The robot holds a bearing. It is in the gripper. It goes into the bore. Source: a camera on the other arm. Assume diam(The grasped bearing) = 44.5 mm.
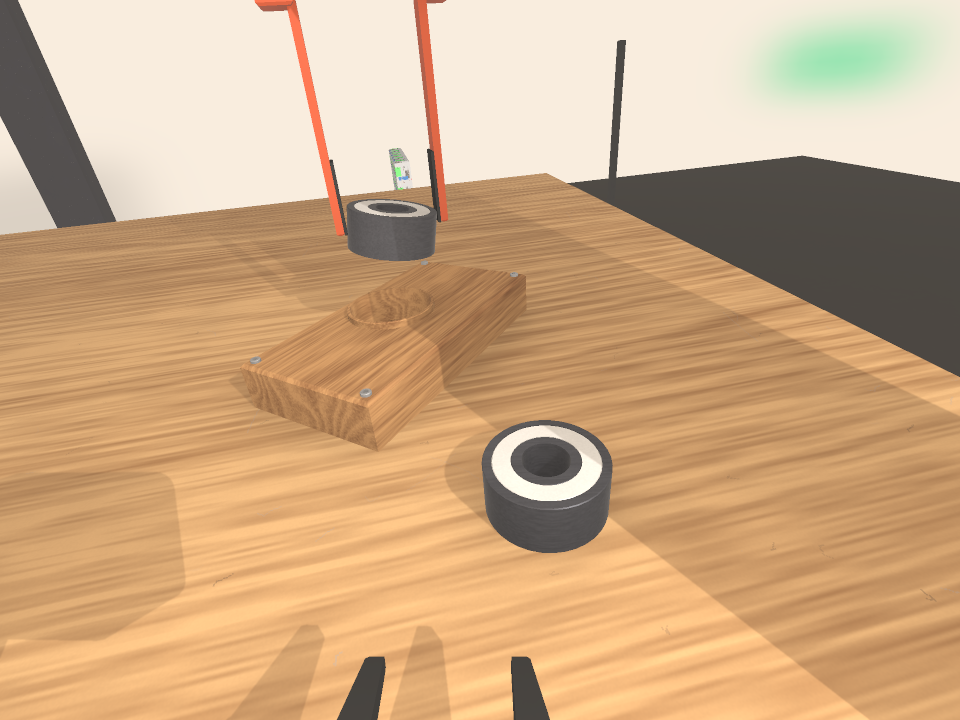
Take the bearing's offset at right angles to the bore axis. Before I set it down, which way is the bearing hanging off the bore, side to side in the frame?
Right
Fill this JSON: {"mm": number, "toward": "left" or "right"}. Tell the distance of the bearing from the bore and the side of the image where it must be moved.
{"mm": 6, "toward": "left"}
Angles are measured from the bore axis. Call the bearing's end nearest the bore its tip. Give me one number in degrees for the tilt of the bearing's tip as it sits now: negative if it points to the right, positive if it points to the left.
+10°
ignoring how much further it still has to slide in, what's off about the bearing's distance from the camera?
it's too close
